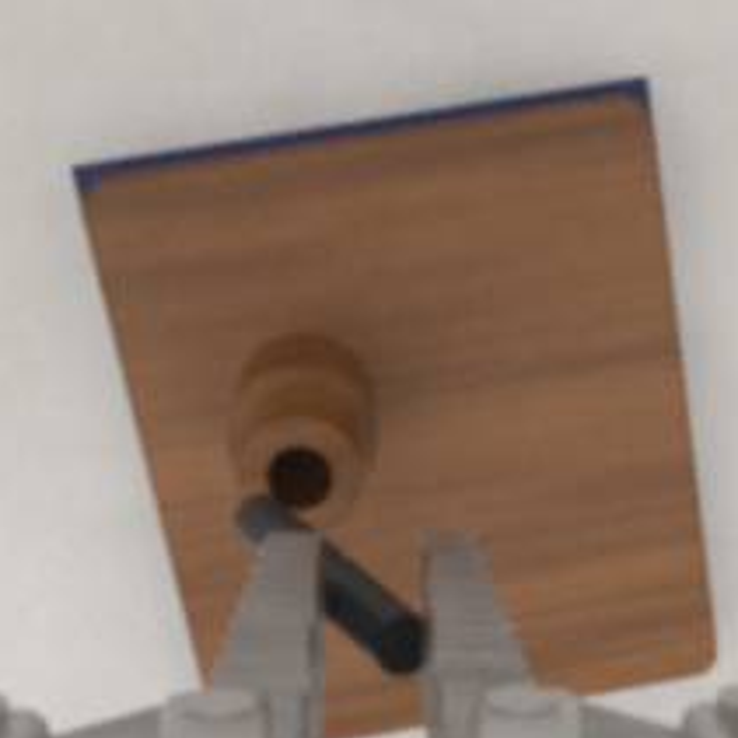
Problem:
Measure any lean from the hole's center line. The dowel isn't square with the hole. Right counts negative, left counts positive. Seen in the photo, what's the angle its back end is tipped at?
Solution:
-21°
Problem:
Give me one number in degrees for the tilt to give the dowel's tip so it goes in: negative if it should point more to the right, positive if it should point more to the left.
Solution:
-21°
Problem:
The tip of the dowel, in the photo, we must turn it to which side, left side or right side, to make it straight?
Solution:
right
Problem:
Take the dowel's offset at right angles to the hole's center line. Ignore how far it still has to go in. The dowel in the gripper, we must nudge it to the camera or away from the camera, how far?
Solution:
To the camera, 2.4 mm.
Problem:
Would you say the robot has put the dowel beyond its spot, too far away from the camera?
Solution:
Yes
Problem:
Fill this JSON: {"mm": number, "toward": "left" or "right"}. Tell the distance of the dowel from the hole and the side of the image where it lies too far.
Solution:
{"mm": 3.7, "toward": "left"}
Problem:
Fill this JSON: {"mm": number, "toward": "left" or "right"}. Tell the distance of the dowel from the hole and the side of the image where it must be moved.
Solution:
{"mm": 3.7, "toward": "right"}
